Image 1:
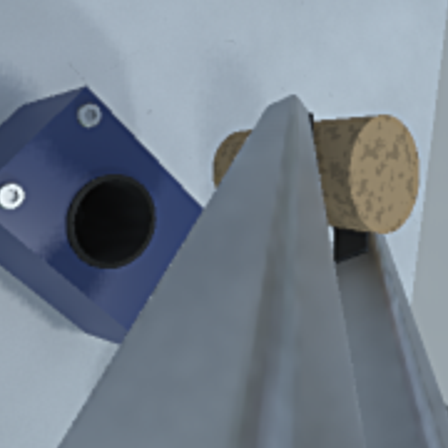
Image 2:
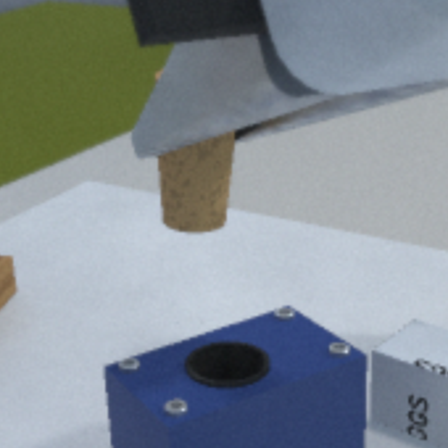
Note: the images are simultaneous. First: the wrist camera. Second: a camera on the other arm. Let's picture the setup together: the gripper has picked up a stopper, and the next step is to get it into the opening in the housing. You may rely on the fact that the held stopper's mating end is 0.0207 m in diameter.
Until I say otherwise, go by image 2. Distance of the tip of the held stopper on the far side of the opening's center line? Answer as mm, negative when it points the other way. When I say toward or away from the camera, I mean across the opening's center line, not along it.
+15.5
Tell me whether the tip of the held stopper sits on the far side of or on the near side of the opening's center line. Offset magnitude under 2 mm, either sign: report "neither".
Far side
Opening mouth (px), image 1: [114, 221]
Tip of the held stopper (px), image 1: [242, 169]
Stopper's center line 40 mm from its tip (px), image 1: [382, 173]
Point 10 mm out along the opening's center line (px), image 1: [134, 221]
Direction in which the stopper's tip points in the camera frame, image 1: [-0.74, 0.06, 0.67]
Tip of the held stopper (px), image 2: [194, 221]
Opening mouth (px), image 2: [227, 361]
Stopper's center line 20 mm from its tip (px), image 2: [195, 152]
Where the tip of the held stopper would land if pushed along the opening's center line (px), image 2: [200, 336]
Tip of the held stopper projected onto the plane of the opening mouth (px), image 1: [158, 174]
